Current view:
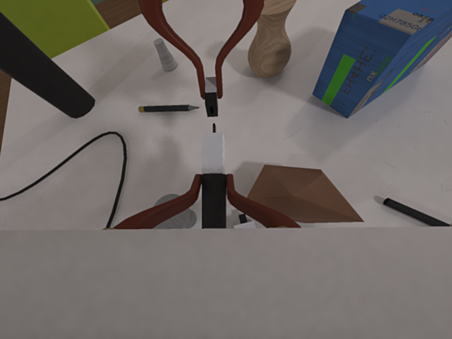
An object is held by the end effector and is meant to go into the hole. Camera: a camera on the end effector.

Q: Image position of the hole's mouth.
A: (211, 110)
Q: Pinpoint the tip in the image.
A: (214, 125)
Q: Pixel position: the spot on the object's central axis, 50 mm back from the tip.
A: (214, 210)
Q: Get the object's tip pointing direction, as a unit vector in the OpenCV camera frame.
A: [-0.01, -0.99, 0.14]
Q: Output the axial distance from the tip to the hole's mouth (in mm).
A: 11 mm
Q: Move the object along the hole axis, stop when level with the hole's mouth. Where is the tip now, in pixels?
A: (214, 111)
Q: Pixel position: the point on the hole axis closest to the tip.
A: (211, 124)
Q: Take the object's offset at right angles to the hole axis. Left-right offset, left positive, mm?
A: -2 mm
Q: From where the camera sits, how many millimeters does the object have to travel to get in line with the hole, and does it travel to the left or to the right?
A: 2 mm, to the left
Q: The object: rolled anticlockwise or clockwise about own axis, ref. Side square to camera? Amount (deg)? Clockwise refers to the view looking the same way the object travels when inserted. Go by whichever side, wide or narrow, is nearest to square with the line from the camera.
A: Can't tell exactly from this view: probably between 16° clockwise and 17° anticlockwise. A closer look or another angle would help.
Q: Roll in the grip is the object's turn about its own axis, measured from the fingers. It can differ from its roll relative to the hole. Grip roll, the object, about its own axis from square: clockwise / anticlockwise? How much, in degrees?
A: Unclear from this view: probably between 2° clockwise and 31° anticlockwise. A closer look or another angle would help.
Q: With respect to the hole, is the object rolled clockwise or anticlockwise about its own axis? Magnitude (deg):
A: Unclear from this view: somewhere between 4° clockwise and 29° anticlockwise. I'd look again from closer, or from another side.
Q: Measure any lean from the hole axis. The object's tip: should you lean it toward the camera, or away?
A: away
